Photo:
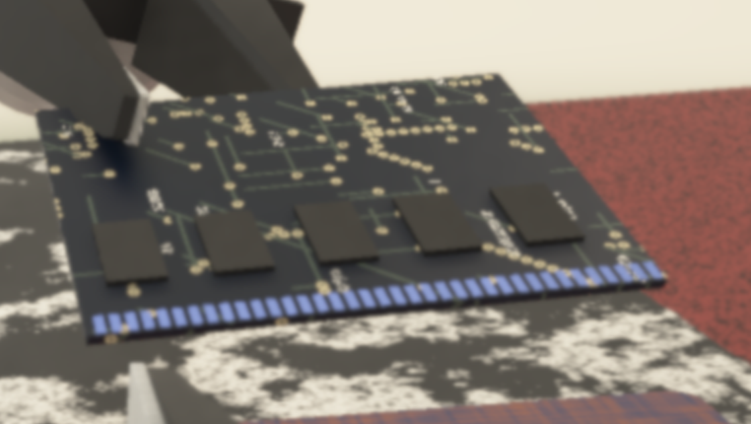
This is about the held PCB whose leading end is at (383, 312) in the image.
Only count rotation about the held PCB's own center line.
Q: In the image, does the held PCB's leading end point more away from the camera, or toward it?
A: toward
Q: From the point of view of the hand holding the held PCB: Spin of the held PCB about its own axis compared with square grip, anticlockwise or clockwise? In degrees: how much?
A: 18° clockwise
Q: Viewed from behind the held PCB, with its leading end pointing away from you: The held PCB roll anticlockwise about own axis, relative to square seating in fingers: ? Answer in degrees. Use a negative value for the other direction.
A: -18
